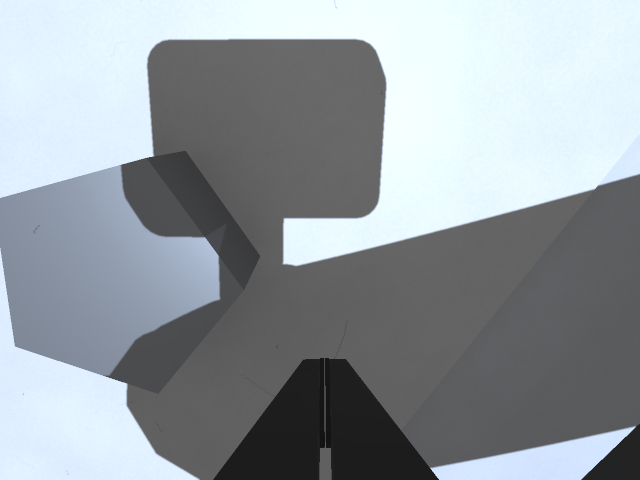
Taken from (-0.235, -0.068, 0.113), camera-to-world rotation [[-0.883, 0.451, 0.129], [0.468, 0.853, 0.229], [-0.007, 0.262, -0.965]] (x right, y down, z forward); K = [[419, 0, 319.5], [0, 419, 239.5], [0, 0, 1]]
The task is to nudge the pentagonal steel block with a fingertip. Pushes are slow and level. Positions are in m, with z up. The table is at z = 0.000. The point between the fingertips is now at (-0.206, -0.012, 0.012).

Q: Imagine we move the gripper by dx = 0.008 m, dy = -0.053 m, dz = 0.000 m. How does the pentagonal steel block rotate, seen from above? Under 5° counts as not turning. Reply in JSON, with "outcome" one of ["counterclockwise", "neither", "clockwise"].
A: {"outcome": "counterclockwise"}
